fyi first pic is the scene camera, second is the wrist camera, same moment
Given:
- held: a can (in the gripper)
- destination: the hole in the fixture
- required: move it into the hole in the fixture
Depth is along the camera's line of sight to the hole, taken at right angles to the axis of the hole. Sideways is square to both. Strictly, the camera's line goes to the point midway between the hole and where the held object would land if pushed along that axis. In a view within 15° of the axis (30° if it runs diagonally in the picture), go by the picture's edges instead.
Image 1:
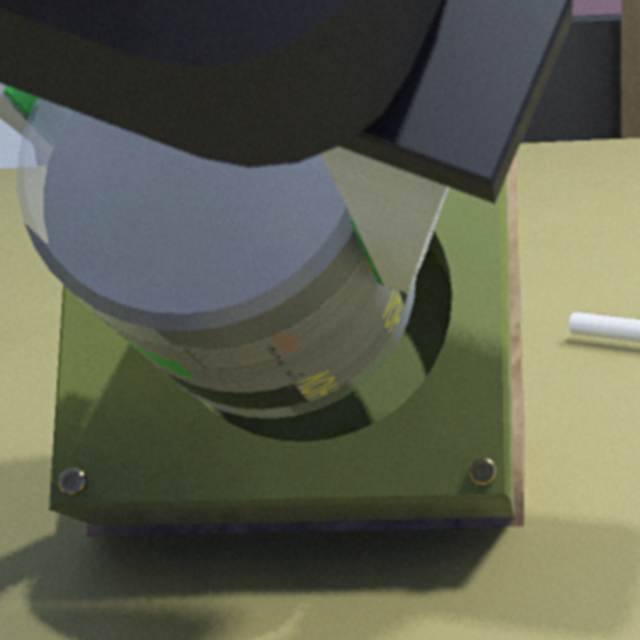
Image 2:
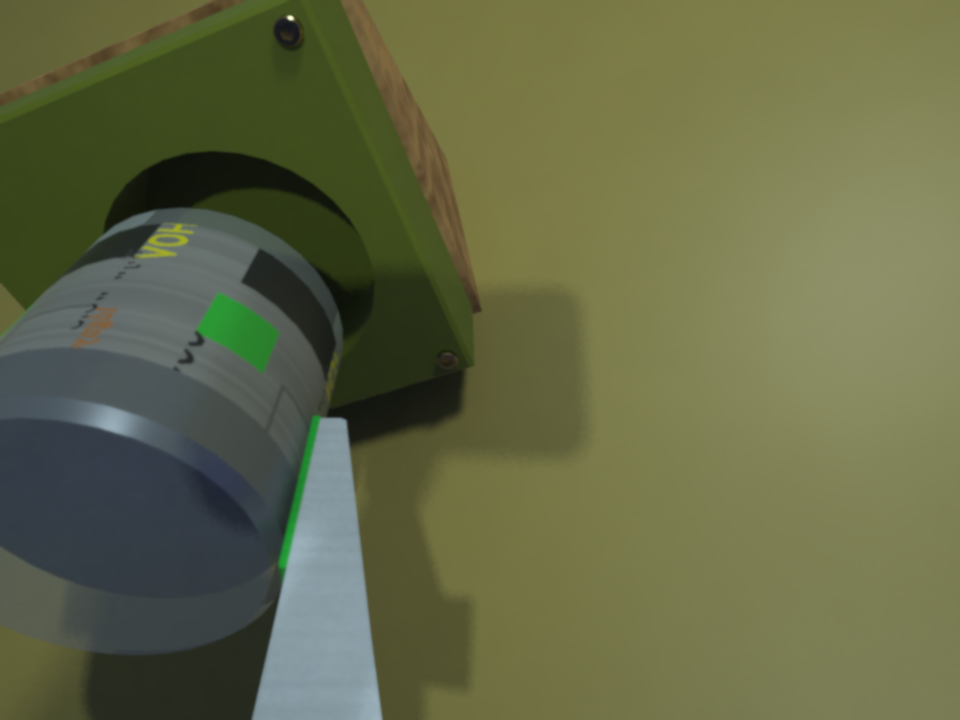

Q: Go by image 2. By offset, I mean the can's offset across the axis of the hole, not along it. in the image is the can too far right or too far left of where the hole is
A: too far left
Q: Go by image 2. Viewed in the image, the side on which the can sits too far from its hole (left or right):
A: Left
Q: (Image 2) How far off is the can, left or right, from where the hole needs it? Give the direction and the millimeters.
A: 0.8 mm left
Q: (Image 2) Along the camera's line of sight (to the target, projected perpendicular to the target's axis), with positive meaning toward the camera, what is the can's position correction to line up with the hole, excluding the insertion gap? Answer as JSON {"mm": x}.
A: {"mm": 3.4}
